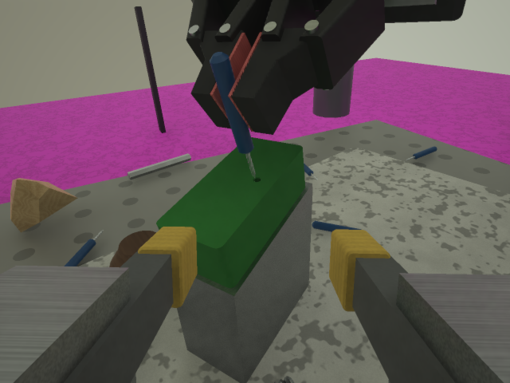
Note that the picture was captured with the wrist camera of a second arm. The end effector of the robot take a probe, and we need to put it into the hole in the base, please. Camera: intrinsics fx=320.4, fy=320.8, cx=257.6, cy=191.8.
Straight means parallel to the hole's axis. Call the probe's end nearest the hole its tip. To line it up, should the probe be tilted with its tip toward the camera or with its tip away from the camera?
Tilt it 5° with its tip toward the camera.

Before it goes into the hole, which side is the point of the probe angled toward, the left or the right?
It's angled toward the right.

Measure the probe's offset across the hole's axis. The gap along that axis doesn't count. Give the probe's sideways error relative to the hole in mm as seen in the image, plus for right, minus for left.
-0.8 mm

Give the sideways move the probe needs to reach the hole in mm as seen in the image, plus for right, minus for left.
+0.8 mm
